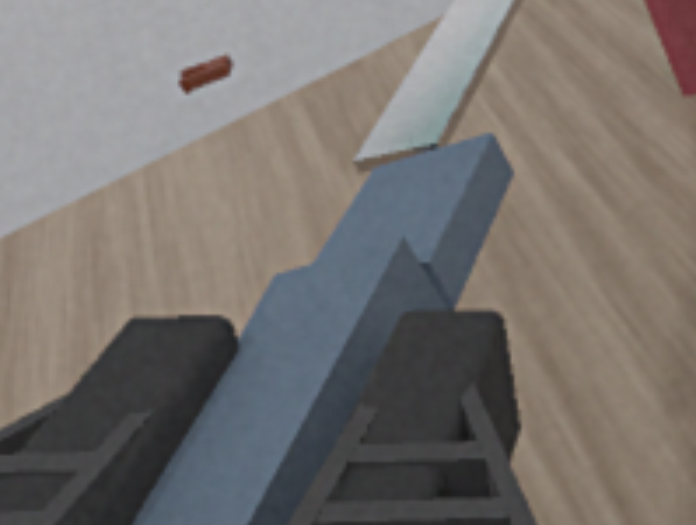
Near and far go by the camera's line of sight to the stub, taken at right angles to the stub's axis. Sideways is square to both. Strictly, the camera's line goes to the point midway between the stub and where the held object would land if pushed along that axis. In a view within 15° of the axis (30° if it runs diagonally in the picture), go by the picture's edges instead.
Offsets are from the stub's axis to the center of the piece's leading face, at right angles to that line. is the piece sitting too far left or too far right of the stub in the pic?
too far right
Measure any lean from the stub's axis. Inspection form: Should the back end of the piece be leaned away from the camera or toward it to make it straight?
The back end should be leaned 6° away from the camera.
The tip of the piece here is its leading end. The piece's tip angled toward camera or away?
away
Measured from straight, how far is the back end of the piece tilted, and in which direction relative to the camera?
6°, toward the camera
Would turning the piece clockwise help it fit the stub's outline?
Yes.
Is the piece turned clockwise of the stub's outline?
No.
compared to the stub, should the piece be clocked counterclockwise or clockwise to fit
clockwise
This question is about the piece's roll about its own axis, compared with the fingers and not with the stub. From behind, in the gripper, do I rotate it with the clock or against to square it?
with
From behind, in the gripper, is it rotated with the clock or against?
against
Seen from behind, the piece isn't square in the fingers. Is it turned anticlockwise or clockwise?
anticlockwise
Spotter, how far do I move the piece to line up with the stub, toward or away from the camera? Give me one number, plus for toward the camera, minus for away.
-4.8 mm
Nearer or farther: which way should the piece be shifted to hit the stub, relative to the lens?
Farther
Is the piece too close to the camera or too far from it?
Too close
